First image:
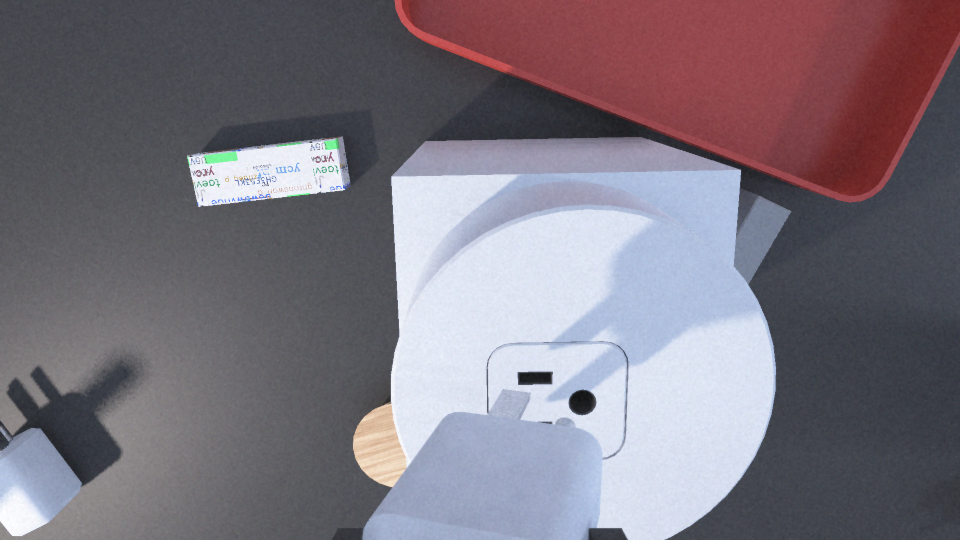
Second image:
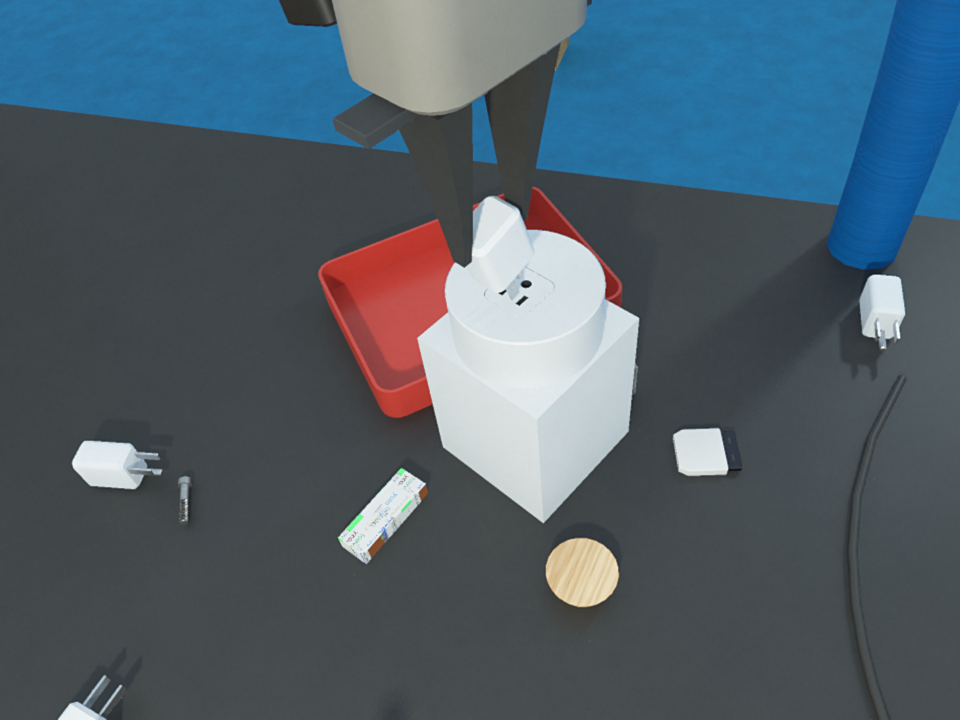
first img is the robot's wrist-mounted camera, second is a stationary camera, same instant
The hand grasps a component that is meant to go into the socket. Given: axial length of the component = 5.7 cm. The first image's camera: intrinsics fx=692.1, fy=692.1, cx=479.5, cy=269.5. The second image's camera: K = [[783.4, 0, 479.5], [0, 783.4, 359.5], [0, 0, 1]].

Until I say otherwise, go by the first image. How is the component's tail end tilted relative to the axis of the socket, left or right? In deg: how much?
left, 16.2°
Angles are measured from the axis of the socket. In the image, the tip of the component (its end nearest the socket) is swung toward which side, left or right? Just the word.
right
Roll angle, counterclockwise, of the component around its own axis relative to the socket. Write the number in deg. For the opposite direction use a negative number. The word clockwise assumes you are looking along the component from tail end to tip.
-1.1
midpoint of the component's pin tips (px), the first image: (539, 422)
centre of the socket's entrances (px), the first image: (557, 403)
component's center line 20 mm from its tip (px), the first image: (518, 470)
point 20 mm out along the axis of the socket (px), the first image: (567, 446)
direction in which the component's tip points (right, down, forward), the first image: [0.28, -0.26, 0.92]
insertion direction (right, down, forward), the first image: [0.00, -0.26, 0.97]
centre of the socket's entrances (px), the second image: (519, 290)
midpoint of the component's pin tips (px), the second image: (512, 283)
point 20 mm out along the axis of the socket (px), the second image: (517, 264)
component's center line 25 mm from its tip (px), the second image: (501, 258)
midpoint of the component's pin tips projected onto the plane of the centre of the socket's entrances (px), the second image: (513, 295)
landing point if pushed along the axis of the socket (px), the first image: (536, 403)
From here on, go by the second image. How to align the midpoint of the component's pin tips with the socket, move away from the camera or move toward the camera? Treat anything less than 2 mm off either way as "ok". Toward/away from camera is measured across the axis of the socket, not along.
away
